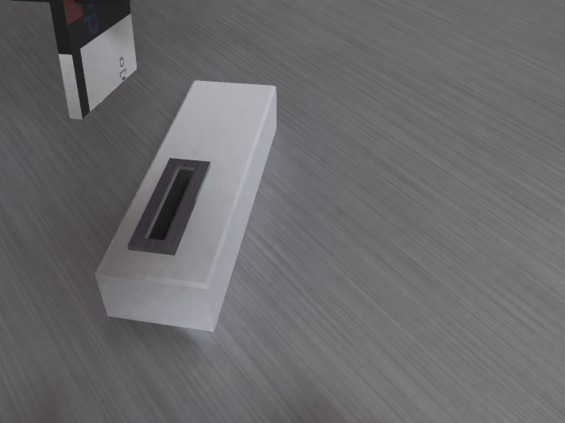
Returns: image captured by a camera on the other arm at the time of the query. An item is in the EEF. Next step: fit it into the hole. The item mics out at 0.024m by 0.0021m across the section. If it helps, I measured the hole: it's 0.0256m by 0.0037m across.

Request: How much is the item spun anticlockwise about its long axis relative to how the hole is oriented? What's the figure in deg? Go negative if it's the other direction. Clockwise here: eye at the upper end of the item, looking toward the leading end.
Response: 0
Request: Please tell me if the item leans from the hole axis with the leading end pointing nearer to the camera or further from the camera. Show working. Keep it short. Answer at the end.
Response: Leading end at (106, 92)
10 mm back along its center line: (98, 31)
If it were straight, that would be at (94, 36)
The difference has a component of 4.9 px further from the camera
At about 2.8 px/mm, that's 4.9 / 2.8 = 1.8 mm
Its upper end leans asin(1.8 / 10) = 10° that way, so its leading end points nearer to the camera
=> Nearer
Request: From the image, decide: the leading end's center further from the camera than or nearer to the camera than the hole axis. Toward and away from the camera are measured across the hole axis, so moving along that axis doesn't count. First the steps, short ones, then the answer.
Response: Leading end at (106, 92), hole at (171, 200)
Gap along the axis ≈ 42.1 mm
Pushed straight in, it lands at (144, 264)
Its miss has a component of 57.5 px nearer to the camera
Scale that way ≈ 2.96 px/mm
Offset = 57.5 / 2.96 = 19.4 mm
=> Nearer
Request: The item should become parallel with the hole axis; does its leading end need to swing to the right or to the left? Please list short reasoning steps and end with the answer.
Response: Leading end at (106, 92)
10 mm back along its center line: (98, 31)
If it were straight, that would be at (94, 36)
The difference has a component of 4.5 px to the right
At about 6.36 px/mm, that's 4.5 / 6.36 = 0.7 mm
Its upper end leans asin(0.7 / 10) = 4° that way, so its leading end points to the left
=> Right
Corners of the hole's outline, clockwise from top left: (179, 167), (193, 168), (163, 238), (147, 236)
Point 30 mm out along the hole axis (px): (153, 89)
